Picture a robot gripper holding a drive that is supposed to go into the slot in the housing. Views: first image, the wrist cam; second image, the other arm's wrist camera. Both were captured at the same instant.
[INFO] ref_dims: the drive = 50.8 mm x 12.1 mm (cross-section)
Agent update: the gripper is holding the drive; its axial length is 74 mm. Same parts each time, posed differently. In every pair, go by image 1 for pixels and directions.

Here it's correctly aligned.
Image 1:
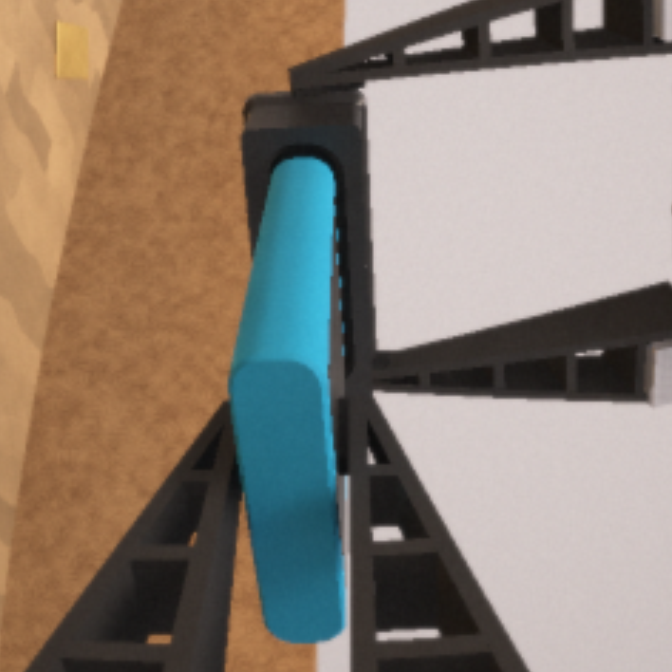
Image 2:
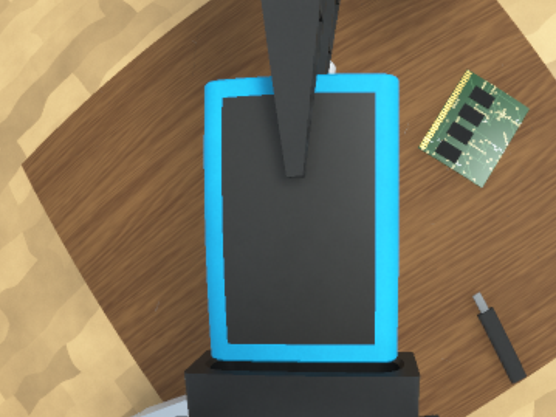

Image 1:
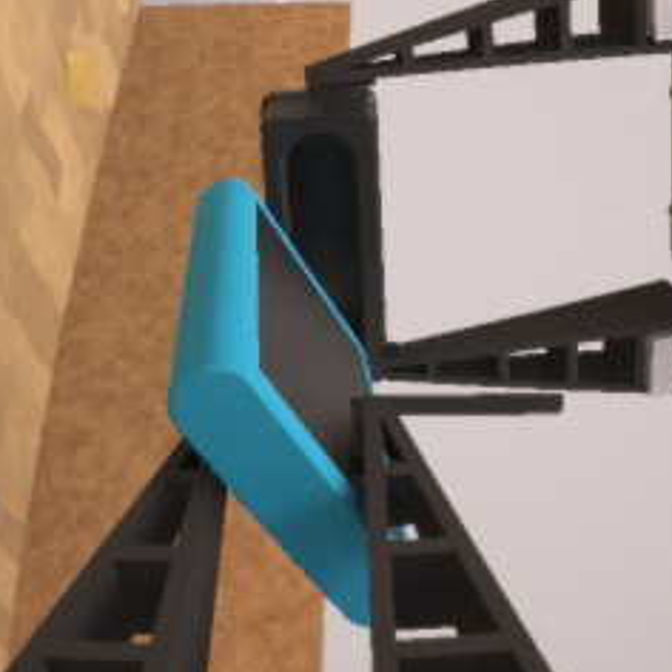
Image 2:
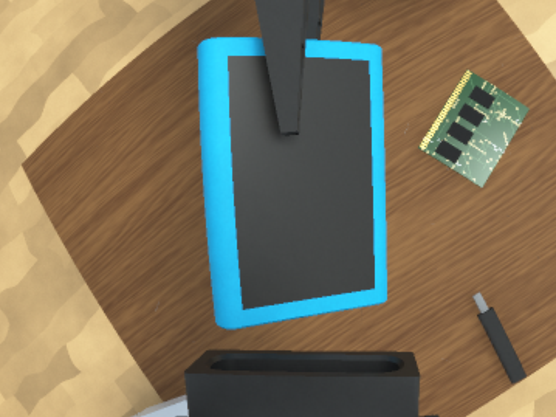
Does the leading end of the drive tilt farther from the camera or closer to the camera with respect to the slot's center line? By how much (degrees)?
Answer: 0°
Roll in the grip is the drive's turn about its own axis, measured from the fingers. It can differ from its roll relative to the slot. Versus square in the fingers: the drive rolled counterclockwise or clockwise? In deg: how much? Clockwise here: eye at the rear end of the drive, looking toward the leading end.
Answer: Counterclockwise, 28°
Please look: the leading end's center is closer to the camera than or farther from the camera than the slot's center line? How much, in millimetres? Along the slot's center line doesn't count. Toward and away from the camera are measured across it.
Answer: Farther, 2 mm
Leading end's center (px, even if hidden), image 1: (283, 284)
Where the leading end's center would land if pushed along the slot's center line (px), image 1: (287, 261)
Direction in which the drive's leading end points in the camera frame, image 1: [-0.14, -0.33, 0.93]

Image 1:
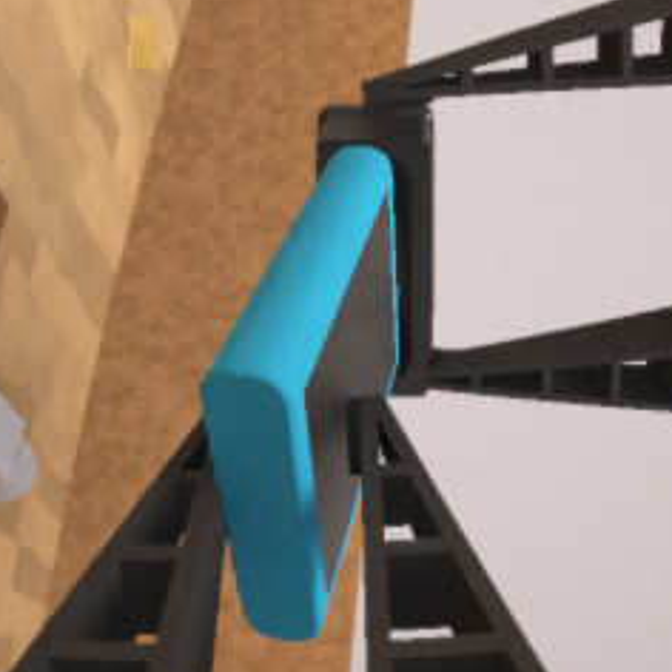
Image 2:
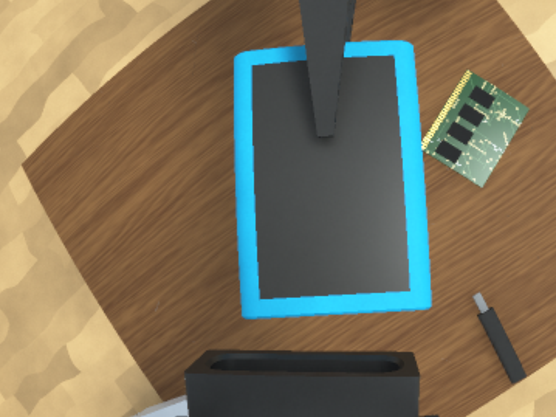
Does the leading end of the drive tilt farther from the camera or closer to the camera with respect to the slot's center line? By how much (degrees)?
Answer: Closer, 4°
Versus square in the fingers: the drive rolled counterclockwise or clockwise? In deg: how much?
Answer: 0°
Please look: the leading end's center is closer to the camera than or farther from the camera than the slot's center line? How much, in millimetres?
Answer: Closer, 9 mm
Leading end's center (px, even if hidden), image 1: (366, 265)
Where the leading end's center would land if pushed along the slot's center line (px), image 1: (369, 237)
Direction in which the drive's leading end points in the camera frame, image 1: [0.16, -0.42, 0.90]

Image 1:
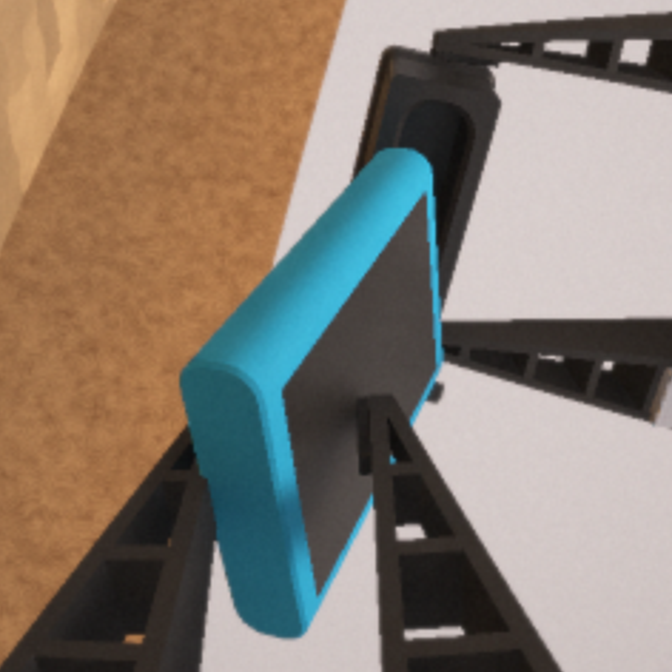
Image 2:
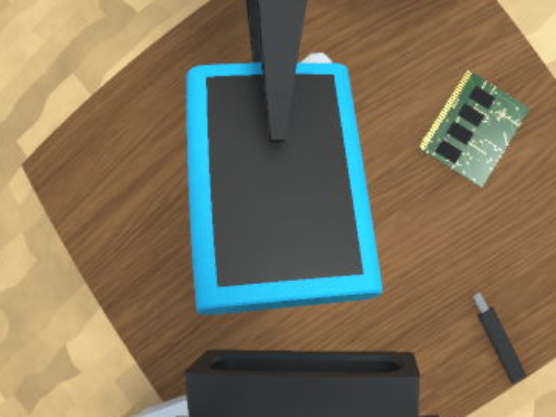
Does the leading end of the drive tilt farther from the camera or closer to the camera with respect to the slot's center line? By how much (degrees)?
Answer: Closer, 1°
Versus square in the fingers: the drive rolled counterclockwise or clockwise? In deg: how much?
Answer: Counterclockwise, 3°
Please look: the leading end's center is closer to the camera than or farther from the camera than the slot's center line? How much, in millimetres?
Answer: Farther, 2 mm
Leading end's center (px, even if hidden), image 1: (409, 268)
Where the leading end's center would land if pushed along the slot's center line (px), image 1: (404, 236)
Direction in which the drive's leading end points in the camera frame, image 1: [0.31, -0.40, 0.86]

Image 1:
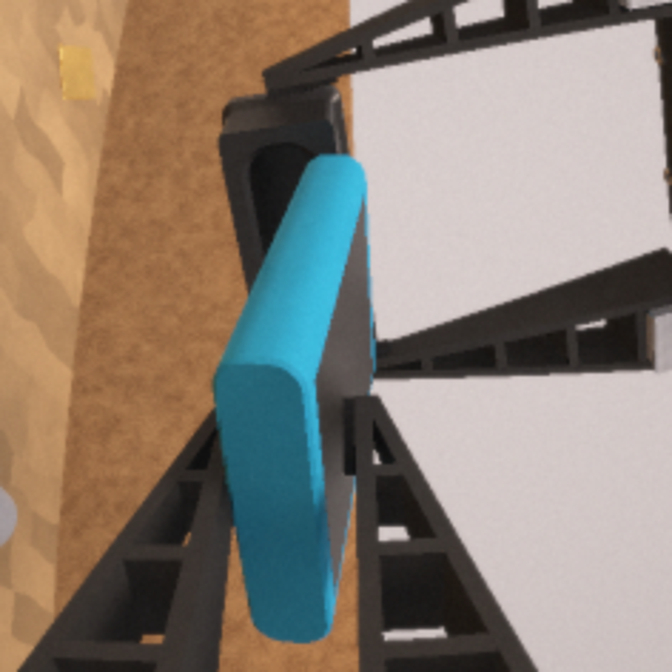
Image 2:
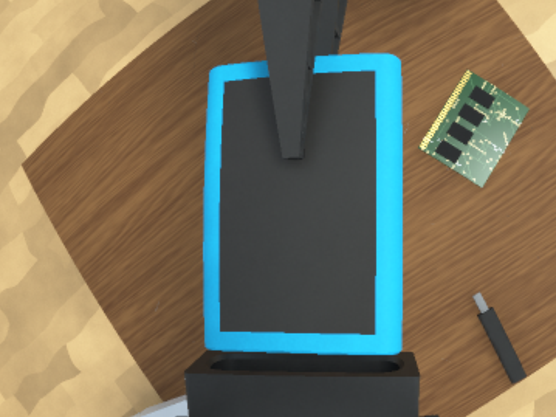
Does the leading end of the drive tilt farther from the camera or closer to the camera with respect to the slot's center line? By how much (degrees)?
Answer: Closer, 1°
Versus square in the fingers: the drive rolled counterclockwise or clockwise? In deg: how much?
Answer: 0°
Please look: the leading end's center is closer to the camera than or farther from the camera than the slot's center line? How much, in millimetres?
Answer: Closer, 2 mm
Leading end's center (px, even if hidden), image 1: (340, 274)
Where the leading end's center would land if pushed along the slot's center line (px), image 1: (341, 260)
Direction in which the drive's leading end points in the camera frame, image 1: [0.07, -0.38, 0.92]
